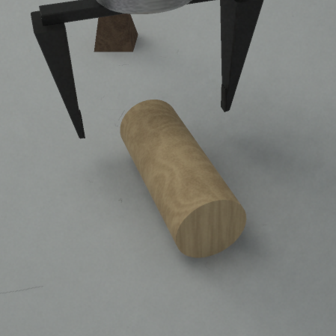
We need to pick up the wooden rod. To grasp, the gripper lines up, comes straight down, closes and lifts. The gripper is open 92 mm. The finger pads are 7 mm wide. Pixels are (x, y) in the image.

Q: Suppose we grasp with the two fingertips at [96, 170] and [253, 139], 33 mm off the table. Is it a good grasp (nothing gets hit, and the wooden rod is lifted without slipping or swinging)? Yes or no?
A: No
